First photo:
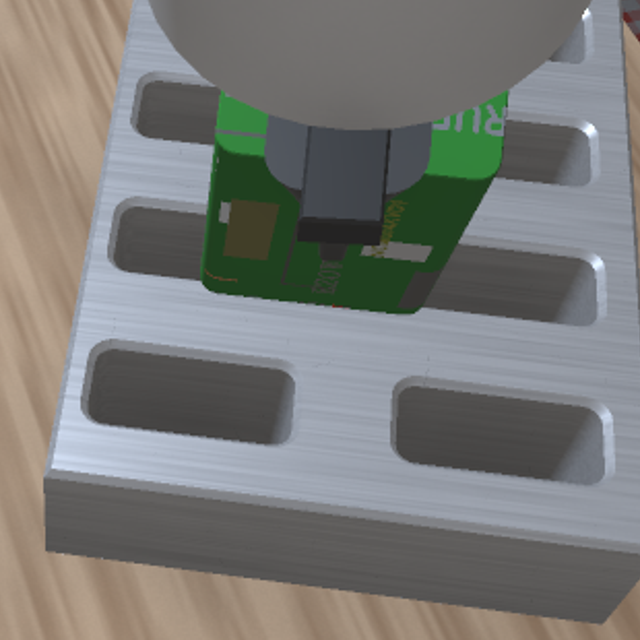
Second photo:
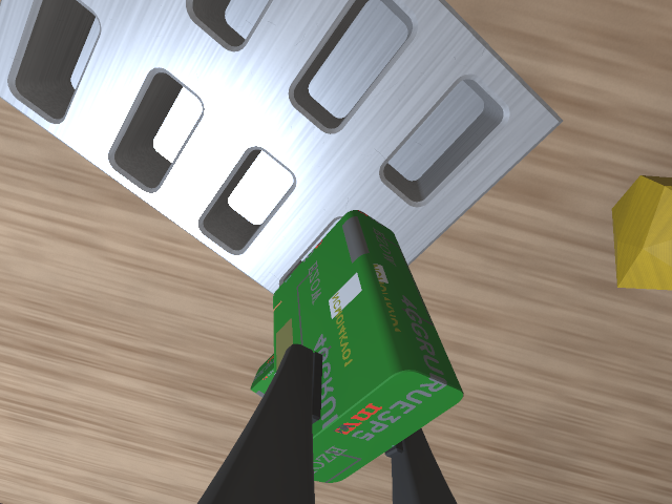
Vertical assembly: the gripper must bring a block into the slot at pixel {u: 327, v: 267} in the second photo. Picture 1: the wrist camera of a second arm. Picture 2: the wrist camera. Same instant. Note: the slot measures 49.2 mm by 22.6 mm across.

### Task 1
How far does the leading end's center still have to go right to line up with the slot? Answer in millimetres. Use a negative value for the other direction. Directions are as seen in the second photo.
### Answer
-2.0
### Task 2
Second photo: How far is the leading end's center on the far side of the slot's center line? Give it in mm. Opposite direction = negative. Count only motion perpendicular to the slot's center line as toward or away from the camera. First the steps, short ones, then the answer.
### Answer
The second photo: leading end at (331, 268), slot at (327, 267)
The first photo: leading end at (315, 257), slot at (192, 391)
Let g be the gap along the axis, d the offset away from the second photo's camera, and s the offset to the right in the second photo
s ≈ 2.0 mm
In the second photo it looks -0.1 mm out along the axis: 0.49 g + 0.87 d - 0.01 s = -0.1
In the first photo it looks 31.5 mm out along the axis: 0.6 g - 0.35 d - 0.72 s = 31.5
Solving: g = 41.3 mm, d = -23.3 mm
Answer: -23.3
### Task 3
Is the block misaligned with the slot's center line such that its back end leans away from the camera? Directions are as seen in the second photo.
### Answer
yes
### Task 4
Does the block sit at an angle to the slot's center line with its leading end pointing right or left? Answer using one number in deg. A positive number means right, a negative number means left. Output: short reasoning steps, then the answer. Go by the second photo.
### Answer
Leading end at (331, 268)
50 mm back along its center line: (356, 395)
If it were straight, that would be at (306, 367)
The difference has a component of 57.9 px right
At about 4.05 px/mm, that's 57.9 / 4.05 = 14.3 mm
Its back end leans asin(14.3 / 50) = 17° that way, so its leading end points left
Answer: -17
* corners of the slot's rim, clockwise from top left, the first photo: (97, 342), (297, 366), (291, 443), (84, 417)
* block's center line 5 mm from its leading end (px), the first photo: (318, 247)
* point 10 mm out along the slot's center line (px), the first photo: (196, 366)
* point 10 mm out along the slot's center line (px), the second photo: (324, 277)
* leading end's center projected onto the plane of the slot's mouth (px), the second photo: (343, 224)
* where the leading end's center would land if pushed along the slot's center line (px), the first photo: (286, 376)
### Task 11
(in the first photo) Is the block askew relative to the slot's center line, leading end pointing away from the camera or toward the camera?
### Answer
away
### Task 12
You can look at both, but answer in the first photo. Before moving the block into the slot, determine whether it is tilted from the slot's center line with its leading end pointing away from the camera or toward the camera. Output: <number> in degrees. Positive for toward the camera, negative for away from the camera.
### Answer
-19
